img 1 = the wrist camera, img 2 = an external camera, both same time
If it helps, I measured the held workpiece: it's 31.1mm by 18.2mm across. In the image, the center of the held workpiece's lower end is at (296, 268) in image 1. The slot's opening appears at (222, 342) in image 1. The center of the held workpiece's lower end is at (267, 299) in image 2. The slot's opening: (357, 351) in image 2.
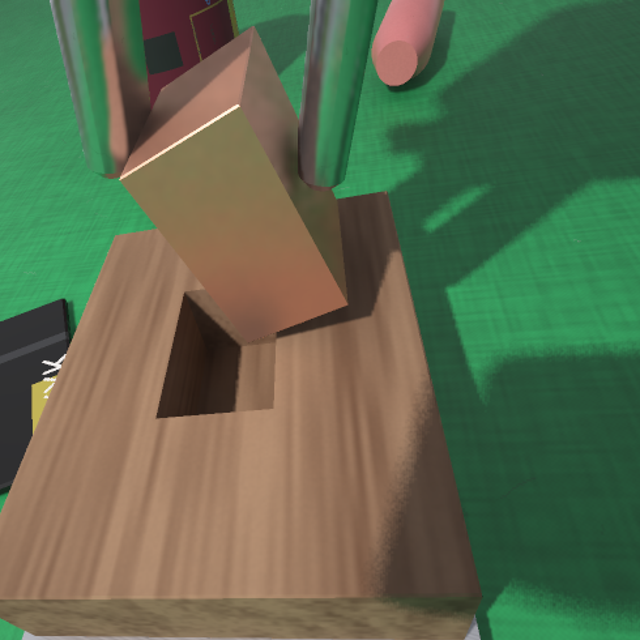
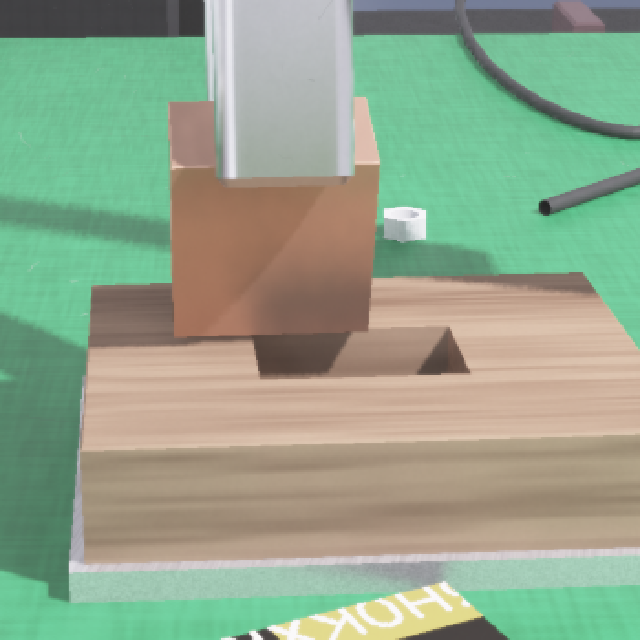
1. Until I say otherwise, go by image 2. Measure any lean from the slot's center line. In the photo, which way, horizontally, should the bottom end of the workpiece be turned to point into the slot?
Right
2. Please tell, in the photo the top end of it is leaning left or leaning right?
right
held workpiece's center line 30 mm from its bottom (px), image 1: (204, 115)
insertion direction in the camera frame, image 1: [0.21, 0.64, 0.74]
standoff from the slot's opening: 4 mm
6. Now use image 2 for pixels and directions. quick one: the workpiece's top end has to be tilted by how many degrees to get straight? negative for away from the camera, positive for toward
-18°
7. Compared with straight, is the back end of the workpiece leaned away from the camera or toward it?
Toward the camera
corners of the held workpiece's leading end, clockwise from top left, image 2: (171, 267), (355, 262), (368, 332), (173, 338)
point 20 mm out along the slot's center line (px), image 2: (359, 231)
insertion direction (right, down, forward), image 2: [0.01, 0.95, 0.31]
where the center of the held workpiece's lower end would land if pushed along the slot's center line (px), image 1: (299, 285)
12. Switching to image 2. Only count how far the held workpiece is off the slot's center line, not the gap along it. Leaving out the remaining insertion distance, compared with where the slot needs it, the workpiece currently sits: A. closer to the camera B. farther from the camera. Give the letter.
B
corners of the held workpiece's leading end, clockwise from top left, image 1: (257, 240), (337, 202), (348, 305), (248, 343)
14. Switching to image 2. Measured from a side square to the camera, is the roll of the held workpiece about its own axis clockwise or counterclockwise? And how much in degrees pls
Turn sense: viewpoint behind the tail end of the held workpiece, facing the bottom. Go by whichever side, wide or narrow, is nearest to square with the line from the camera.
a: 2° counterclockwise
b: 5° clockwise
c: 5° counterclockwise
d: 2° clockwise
c
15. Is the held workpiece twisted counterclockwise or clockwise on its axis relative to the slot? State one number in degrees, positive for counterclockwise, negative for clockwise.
0
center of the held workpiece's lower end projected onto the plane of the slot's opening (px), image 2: (267, 321)
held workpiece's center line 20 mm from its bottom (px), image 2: (269, 200)
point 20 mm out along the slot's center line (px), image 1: (189, 246)
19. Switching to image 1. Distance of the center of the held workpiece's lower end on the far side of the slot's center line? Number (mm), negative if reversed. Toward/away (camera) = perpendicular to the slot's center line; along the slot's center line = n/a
10
